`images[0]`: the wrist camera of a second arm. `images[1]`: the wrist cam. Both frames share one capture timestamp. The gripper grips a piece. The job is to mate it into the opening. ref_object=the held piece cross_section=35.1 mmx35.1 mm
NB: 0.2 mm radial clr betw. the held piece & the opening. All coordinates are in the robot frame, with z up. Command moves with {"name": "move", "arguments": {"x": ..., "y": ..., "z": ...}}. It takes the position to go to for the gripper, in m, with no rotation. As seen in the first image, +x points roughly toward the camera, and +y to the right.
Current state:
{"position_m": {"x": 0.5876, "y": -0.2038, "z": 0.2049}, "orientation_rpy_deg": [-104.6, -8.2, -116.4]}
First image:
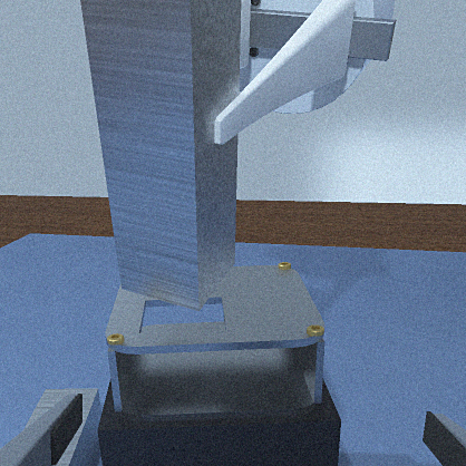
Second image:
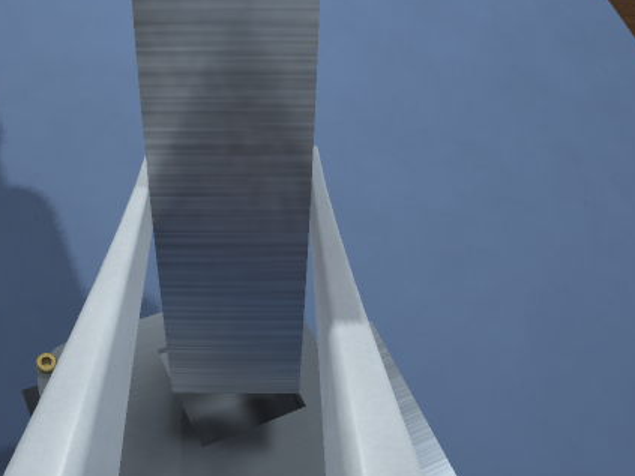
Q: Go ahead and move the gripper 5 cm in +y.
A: {"name": "move", "arguments": {"x": 0.5876, "y": -0.1538, "z": 0.2049}}
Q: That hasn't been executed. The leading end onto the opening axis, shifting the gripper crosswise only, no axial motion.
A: {"name": "move", "arguments": {"x": 0.5856, "y": -0.2033, "z": 0.2049}}
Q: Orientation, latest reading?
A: [-104.6, -8.2, -116.4]
